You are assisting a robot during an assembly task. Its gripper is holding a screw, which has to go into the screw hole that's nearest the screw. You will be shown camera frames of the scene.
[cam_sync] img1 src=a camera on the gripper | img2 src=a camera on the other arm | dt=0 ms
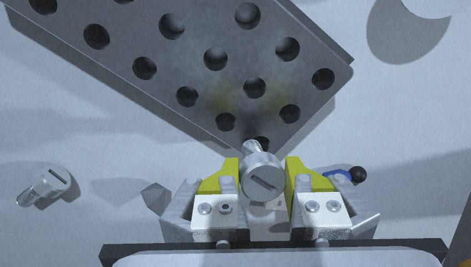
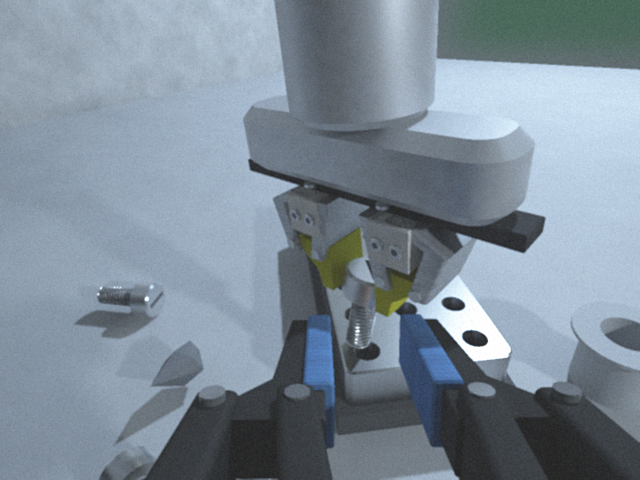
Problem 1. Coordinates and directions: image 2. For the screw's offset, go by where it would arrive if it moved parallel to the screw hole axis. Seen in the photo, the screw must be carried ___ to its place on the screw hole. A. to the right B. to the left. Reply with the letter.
A
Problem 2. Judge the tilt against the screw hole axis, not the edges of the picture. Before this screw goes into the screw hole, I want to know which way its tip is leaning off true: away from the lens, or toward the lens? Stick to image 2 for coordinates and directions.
Toward the lens
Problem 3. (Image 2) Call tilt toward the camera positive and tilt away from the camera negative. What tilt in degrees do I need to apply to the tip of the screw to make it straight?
-3°
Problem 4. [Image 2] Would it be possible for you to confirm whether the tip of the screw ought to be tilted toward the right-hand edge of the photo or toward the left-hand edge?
It ought to be tilted toward the right-hand edge.
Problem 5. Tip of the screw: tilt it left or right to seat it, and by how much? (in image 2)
Right by 8°
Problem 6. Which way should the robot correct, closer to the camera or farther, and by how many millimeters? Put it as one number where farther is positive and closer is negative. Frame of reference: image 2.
-3.5 mm
